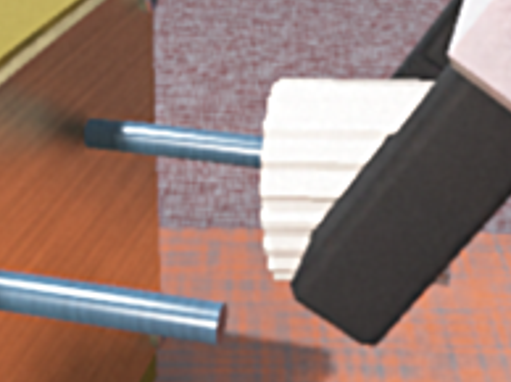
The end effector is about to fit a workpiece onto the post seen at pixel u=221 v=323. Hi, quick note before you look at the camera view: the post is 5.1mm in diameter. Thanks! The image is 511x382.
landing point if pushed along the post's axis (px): (262, 177)
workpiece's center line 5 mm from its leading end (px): (318, 180)
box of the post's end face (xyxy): [215, 302, 227, 345]
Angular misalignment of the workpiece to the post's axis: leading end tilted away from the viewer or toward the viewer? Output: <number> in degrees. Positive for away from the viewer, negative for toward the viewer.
-1
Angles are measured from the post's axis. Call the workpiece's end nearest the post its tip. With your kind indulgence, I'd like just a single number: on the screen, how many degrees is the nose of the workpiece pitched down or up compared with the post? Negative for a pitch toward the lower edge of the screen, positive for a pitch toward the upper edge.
-7°
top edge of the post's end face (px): (224, 302)
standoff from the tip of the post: 2.2 mm
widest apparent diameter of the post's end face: 43 px
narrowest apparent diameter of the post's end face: 10 px
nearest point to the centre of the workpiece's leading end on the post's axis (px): (239, 326)
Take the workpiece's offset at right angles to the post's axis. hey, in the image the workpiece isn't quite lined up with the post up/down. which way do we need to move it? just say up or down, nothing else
down
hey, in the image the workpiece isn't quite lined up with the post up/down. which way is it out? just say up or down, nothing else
up
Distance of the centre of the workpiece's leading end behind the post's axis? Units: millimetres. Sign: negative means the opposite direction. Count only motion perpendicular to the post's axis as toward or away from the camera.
+11.2
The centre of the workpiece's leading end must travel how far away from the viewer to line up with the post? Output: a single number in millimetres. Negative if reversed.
-11.2
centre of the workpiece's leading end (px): (279, 180)
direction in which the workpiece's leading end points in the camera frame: [-0.99, -0.05, 0.16]
